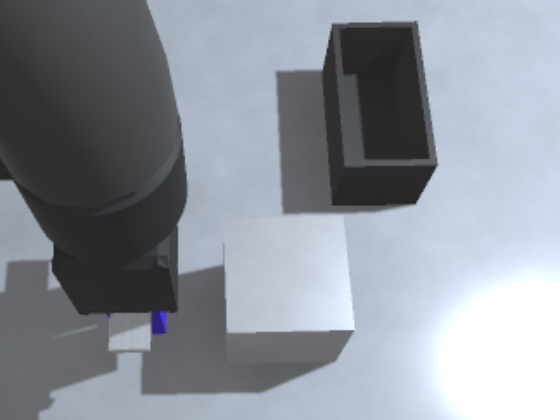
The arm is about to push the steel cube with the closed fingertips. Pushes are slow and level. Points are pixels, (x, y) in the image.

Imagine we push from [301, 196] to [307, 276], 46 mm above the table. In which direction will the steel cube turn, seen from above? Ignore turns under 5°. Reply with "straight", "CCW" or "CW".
CW
